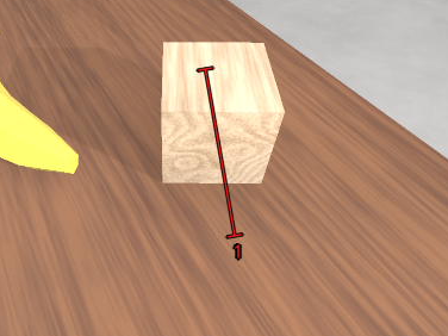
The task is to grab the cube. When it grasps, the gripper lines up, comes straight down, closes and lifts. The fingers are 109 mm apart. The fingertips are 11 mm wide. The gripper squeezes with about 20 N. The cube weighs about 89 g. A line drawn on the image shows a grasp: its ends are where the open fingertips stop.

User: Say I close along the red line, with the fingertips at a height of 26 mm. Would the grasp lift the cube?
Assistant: Yes.
